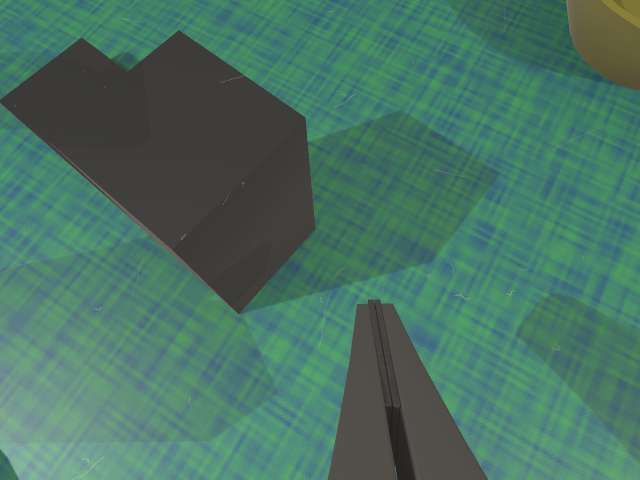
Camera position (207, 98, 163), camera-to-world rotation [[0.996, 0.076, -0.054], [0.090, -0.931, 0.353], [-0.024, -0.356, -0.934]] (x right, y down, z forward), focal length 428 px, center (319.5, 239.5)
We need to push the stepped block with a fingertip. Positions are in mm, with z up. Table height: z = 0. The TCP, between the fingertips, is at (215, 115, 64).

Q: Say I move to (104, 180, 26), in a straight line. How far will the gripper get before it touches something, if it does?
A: About 42 mm

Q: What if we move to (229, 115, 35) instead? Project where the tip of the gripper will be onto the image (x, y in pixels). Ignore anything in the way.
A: (411, 347)

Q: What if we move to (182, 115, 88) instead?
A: (202, 288)

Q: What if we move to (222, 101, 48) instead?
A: (390, 398)

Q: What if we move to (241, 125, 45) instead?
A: (464, 313)

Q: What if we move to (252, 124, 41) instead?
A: (499, 322)

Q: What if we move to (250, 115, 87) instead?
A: (582, 322)

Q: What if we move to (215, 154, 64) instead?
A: (379, 179)
